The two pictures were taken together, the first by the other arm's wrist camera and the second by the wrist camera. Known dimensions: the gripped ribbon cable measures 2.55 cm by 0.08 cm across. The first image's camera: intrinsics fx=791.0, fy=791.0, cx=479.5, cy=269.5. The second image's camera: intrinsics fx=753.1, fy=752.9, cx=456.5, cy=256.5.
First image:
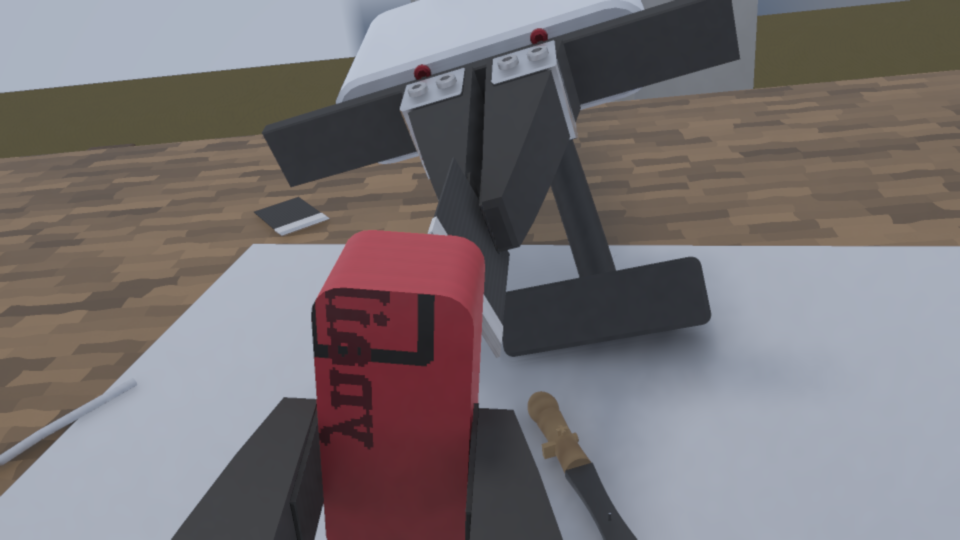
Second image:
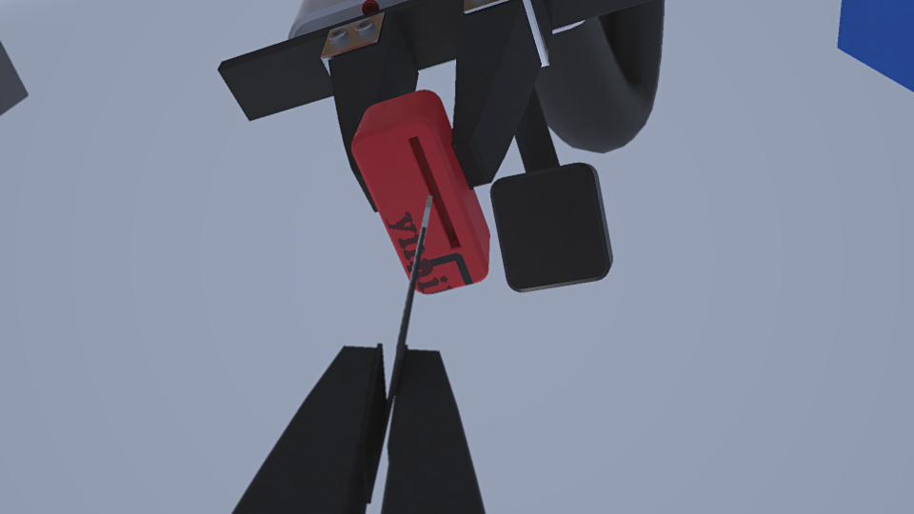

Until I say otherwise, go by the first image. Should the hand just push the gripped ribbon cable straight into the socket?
No. Roll the gripped ribbon cable 30.8 degrees anticlockwise, as seen from its back end. Move the gripped ribbon cable 2.6 mm toward the viewer. Then slide it straight in.
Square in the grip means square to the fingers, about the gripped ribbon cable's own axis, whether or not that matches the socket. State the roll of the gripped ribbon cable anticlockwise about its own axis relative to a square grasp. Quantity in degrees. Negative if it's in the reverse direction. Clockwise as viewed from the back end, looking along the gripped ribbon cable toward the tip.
-10.7
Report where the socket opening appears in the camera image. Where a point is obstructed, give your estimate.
[443, 387]
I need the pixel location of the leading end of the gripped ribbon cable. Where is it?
[463, 301]
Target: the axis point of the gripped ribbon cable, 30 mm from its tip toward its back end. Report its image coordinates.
[477, 227]
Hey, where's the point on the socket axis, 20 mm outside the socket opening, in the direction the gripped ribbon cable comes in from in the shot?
[459, 314]
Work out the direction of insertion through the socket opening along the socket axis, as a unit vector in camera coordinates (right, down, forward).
[-0.08, 0.46, -0.88]
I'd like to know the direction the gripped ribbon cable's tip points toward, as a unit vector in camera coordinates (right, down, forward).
[-0.08, 0.47, -0.88]
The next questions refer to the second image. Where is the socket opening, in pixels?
[435, 195]
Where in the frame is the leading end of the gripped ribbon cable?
[416, 259]
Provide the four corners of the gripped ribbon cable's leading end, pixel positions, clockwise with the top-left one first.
[427, 196], [432, 197], [406, 315], [402, 314]
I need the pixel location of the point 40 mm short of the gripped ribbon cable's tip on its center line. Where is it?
[384, 430]
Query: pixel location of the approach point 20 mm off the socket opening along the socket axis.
[426, 245]
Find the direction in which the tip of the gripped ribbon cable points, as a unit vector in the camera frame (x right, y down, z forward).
[0.06, -0.54, 0.84]
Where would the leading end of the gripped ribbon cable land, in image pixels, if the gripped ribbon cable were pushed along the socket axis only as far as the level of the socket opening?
[430, 184]
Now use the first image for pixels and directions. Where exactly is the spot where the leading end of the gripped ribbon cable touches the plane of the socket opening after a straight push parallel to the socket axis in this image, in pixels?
[442, 402]
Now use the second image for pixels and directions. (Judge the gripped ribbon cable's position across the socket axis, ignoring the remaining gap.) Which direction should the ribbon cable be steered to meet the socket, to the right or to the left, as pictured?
It should be steered to the right.
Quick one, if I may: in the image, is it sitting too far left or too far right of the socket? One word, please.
left
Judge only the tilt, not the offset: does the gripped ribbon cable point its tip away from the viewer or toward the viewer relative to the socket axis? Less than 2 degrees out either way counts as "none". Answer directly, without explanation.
none
